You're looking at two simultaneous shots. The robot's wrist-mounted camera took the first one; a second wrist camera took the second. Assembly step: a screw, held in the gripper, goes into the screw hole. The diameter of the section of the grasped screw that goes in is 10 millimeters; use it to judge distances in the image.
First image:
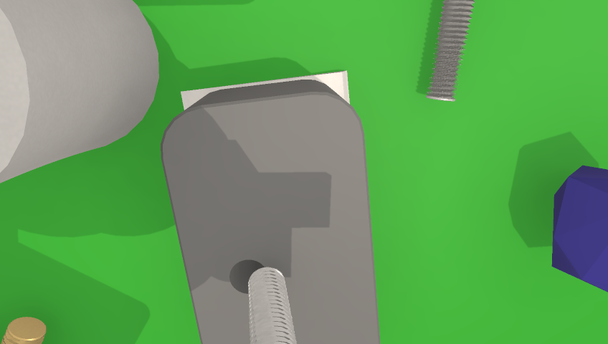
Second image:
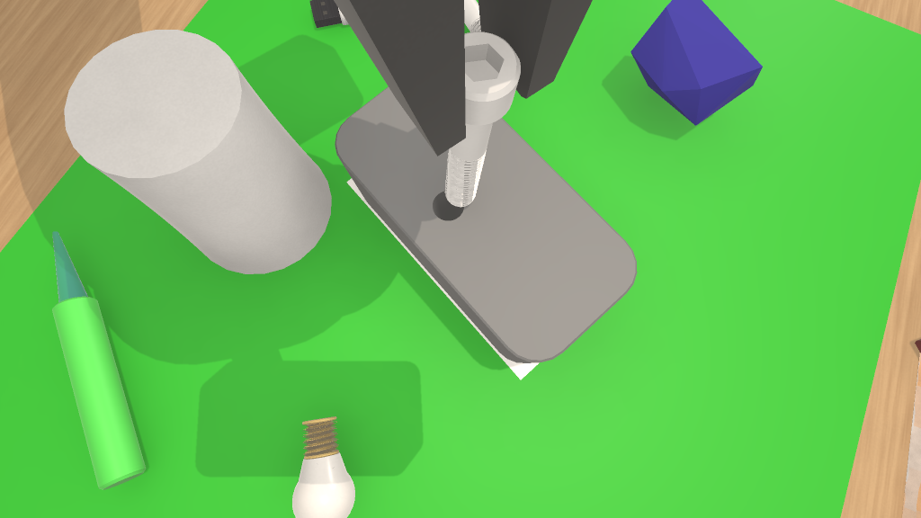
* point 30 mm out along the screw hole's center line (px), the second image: (442, 167)
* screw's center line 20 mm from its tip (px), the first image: (271, 331)
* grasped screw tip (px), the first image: (266, 282)
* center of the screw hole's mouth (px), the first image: (248, 276)
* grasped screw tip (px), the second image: (460, 193)
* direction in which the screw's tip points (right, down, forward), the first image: [-0.14, -0.30, 0.94]
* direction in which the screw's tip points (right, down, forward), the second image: [-0.06, 0.25, 0.97]
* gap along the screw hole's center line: 3.4 mm
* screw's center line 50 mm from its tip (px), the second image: (474, 104)
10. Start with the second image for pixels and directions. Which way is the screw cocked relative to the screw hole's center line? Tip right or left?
left
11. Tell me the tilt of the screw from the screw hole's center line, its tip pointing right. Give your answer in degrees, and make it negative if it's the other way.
-5.0
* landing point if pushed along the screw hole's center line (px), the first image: (266, 276)
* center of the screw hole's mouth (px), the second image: (448, 205)
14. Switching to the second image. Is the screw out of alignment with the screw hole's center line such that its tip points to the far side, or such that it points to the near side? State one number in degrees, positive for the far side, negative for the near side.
-1.1
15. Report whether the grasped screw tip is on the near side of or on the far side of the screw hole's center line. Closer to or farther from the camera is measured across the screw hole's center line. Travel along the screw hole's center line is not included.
far side
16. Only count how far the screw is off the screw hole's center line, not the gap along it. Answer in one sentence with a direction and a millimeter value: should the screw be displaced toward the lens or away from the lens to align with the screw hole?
It should be displaced 2.5 mm toward the lens.
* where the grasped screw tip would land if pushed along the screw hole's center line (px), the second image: (460, 197)
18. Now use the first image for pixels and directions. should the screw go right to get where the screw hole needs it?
no
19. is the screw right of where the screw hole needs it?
yes
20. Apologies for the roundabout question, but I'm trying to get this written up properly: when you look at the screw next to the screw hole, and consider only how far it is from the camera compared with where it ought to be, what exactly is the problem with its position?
It's too close to the camera
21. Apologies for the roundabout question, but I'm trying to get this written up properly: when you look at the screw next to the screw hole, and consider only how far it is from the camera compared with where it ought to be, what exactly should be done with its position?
Move it farther from the camera
